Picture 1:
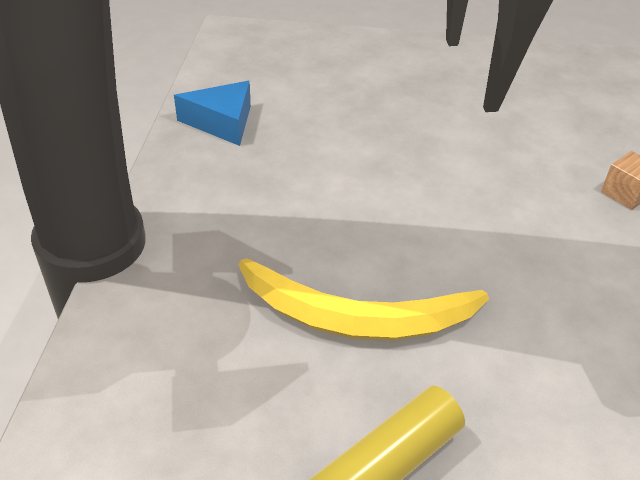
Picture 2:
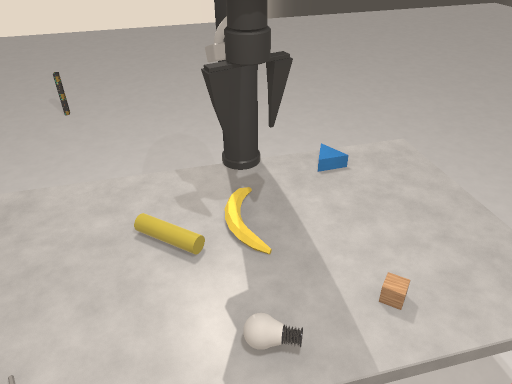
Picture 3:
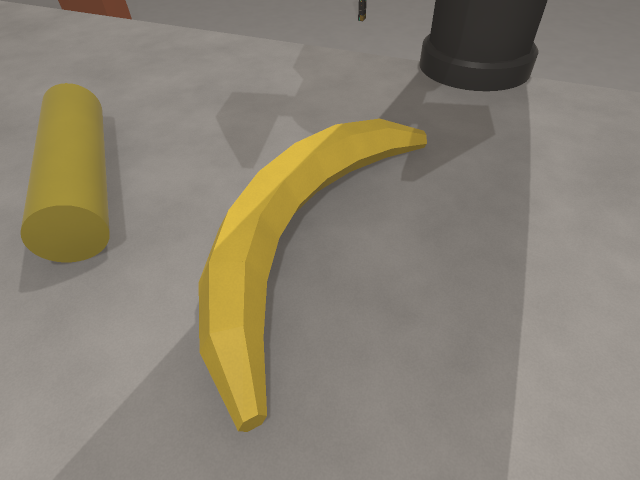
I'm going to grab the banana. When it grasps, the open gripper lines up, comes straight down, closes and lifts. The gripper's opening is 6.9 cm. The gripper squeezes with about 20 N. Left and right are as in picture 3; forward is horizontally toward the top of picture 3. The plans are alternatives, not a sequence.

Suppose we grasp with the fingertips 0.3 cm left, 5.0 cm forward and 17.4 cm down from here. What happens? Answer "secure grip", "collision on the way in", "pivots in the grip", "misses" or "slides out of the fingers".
misses

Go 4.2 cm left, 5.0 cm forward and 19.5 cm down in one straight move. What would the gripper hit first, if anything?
The banana
